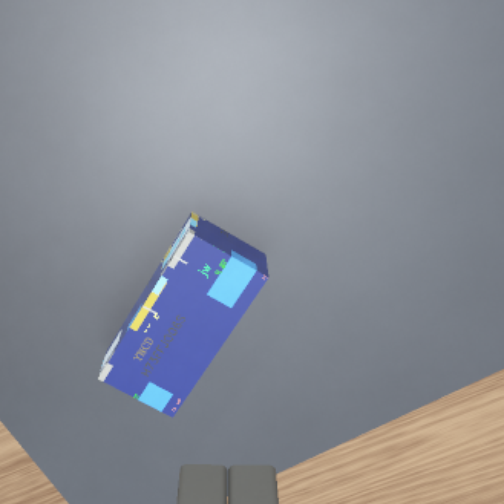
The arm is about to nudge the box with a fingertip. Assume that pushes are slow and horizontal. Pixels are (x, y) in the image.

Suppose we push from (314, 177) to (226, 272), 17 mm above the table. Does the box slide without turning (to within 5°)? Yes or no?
Yes
